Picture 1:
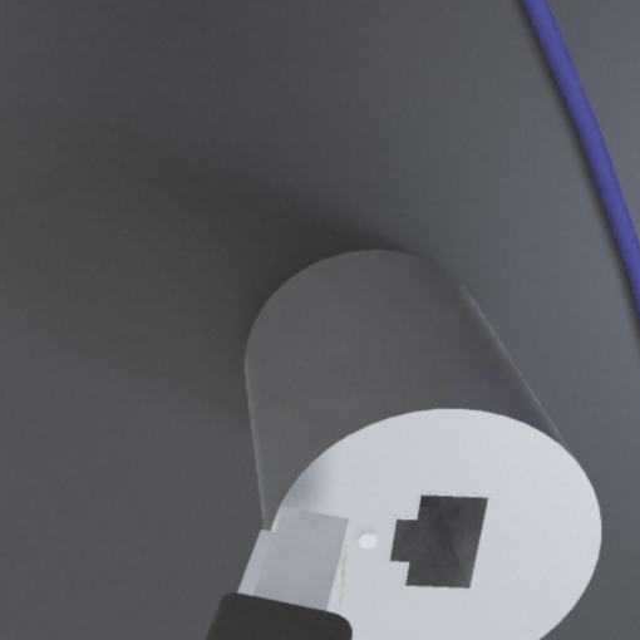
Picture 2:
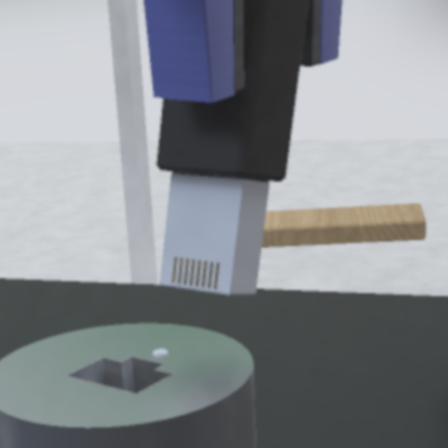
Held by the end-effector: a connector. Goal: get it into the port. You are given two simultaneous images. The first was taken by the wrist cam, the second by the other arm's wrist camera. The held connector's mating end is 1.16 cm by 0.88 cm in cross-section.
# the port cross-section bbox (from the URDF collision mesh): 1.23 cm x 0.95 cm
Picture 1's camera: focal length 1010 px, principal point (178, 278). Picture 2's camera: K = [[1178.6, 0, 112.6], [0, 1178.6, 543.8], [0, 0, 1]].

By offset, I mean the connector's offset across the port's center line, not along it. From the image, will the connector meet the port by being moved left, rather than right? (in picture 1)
No

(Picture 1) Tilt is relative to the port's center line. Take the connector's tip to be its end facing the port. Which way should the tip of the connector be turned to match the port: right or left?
Left

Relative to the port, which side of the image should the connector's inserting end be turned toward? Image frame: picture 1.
Left

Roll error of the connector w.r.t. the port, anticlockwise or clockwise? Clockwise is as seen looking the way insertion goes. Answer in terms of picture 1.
Anticlockwise

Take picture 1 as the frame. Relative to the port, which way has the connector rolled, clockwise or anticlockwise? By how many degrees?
Anticlockwise, 3 degrees

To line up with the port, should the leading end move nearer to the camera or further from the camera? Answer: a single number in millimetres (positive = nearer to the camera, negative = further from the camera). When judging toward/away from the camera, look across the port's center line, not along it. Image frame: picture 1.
-8.4

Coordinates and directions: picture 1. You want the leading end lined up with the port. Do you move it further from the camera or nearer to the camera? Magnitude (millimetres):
Further, 8.4 mm
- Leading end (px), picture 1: (313, 558)
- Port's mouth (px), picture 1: (445, 542)
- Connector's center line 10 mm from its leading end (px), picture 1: (294, 625)
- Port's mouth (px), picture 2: (119, 375)
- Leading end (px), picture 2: (207, 289)
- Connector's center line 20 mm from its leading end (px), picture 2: (224, 137)
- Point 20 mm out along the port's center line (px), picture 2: (105, 226)
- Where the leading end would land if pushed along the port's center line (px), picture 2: (210, 341)
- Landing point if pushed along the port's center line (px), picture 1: (305, 513)
